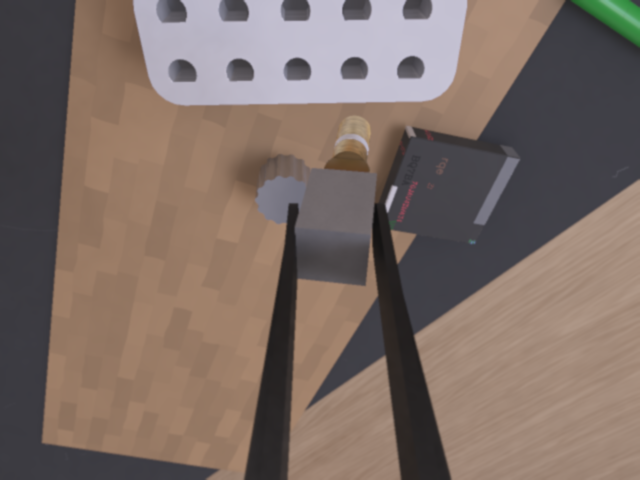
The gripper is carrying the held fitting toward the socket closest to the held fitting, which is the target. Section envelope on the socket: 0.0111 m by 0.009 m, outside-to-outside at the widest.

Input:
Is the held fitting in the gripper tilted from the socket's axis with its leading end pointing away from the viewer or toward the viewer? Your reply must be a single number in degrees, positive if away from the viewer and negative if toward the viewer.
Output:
-0.8
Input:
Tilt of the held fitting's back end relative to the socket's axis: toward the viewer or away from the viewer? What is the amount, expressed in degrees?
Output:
0.8 degrees away
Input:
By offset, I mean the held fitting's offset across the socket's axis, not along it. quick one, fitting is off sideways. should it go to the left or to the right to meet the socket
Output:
to the right
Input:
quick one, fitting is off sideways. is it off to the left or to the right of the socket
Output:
to the left
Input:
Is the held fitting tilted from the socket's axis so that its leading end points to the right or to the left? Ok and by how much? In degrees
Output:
11.0 degrees right
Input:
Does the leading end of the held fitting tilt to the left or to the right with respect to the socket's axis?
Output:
right
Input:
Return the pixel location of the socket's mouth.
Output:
(354, 71)
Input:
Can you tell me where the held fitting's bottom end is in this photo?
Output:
(354, 129)
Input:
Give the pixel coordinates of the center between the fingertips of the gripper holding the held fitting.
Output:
(335, 215)
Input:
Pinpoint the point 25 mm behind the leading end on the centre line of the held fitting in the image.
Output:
(346, 174)
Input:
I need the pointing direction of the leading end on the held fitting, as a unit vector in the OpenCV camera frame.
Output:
[0.14, -0.66, 0.74]
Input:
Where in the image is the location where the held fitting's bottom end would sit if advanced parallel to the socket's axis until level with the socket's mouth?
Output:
(341, 71)
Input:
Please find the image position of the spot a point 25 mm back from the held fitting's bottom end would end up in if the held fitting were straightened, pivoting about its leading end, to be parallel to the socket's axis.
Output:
(363, 169)
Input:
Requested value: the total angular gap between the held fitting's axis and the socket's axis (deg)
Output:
11.0
